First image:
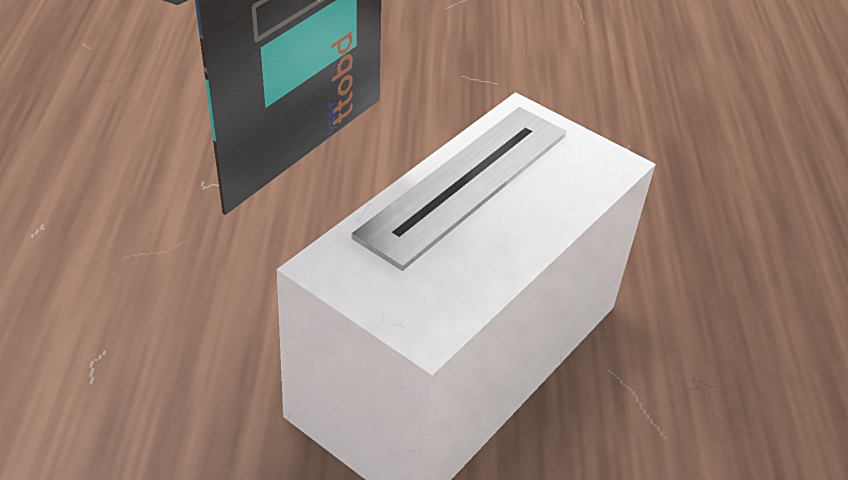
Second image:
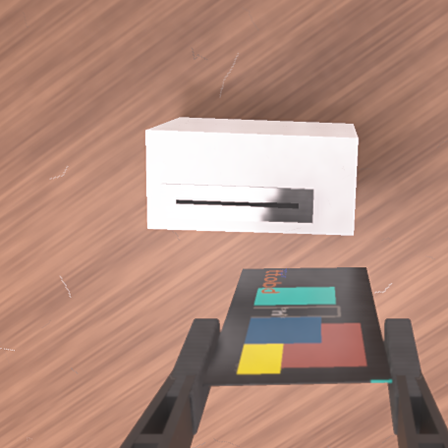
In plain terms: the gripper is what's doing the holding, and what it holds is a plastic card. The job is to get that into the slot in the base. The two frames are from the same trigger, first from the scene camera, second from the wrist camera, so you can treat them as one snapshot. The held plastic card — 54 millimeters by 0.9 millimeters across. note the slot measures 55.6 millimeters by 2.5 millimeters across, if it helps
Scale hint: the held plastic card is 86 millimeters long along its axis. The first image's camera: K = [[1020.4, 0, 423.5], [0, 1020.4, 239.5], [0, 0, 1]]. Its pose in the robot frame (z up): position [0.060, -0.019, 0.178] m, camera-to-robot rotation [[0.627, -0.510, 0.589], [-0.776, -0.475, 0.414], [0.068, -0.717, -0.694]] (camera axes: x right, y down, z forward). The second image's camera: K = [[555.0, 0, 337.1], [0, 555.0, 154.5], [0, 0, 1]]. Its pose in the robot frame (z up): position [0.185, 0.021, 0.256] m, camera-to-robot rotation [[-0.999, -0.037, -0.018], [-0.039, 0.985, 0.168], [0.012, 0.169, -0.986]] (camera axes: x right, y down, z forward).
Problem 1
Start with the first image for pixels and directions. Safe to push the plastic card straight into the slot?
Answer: Not yet. Turn the plastic card 2.2° clockwise, as seen from its rear end. Shift the plastic card 39.1 mm right and 9.9 mm farther from the camera. Then guide it straight in.
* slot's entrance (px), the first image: x=466, y=178
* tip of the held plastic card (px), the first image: x=306, y=153
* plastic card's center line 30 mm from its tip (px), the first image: x=301, y=45
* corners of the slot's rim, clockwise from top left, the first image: x=391, y=232, x=525, y=127, x=532, y=131, x=399, y=237
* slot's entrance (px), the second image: x=237, y=203
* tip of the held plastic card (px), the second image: x=304, y=268
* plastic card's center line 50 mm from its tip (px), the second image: x=301, y=323
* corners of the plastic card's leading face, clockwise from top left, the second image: x=245, y=268, x=363, y=266, x=363, y=268, x=245, y=270
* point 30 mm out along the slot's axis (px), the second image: x=224, y=223
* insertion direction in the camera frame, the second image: [-0.01, -0.17, 0.99]
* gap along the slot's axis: 13.1 mm
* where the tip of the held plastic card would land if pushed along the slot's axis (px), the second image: x=306, y=258
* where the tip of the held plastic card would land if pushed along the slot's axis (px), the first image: x=306, y=195
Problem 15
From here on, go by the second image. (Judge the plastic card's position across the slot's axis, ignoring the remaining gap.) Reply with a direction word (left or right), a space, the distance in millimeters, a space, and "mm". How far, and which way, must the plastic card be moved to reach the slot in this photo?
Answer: left 37.8 mm
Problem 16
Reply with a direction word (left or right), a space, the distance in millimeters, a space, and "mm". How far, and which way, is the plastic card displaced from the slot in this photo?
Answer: right 37.8 mm
